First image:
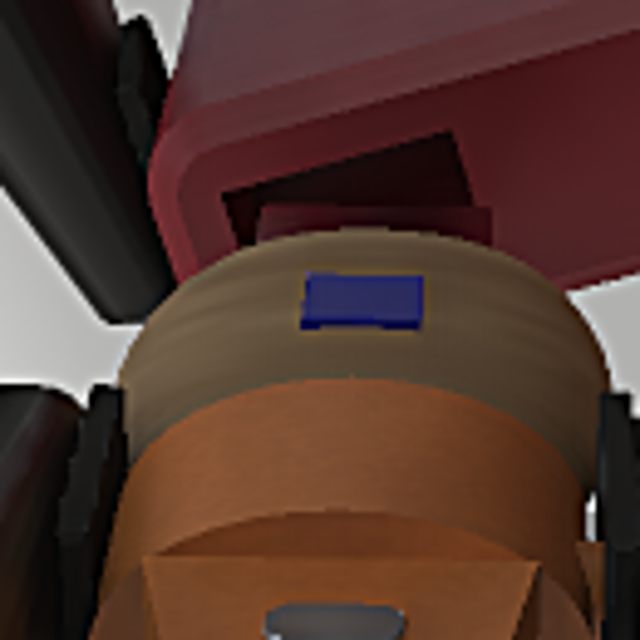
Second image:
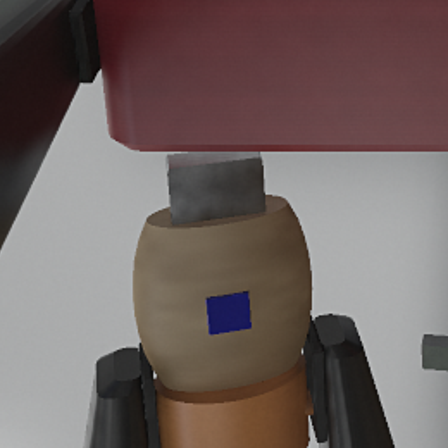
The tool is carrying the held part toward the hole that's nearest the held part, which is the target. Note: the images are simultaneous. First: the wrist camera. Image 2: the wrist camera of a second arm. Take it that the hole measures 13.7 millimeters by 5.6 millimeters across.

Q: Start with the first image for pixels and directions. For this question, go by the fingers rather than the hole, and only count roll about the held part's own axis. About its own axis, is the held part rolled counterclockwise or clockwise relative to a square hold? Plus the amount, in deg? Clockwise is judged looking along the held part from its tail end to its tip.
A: 0 deg
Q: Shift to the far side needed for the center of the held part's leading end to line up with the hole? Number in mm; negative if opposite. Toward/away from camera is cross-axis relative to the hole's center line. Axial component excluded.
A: -0.5
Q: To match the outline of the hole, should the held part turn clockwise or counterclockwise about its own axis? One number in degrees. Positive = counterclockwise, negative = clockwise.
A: 17
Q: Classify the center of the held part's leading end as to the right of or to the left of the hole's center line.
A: right
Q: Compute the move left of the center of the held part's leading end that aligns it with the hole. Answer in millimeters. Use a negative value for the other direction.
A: 1.7
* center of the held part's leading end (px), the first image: (377,243)
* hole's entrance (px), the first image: (350,206)
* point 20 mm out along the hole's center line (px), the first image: (335,345)
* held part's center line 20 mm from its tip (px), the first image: (365,389)
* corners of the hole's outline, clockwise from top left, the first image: (219,193), (452,129), (480,219), (250,282)
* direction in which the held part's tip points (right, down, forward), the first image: [0.01, -0.44, 0.90]
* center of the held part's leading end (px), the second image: (213,155)
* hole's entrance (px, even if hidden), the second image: (199,133)
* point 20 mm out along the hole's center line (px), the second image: (210,262)
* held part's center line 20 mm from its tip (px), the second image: (223,282)
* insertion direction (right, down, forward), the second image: [0.00, -0.94, -0.34]
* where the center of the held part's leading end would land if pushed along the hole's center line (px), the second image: (211,129)
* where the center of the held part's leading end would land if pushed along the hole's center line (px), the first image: (380,218)
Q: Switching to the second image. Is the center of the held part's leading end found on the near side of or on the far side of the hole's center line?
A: far side
